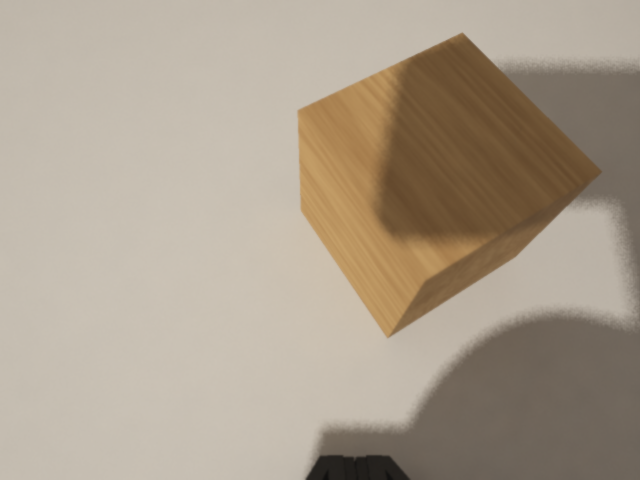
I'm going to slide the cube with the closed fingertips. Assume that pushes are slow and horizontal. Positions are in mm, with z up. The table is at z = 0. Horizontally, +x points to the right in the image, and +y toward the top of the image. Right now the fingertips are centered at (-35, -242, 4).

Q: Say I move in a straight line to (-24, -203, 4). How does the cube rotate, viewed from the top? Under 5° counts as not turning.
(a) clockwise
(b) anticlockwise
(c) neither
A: c

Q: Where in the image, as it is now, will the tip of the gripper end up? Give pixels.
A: (391, 293)

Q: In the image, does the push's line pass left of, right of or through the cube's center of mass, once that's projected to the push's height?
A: Through it

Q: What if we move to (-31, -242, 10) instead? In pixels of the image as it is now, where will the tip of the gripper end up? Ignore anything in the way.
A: (372, 463)

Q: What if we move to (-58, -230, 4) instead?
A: (249, 405)
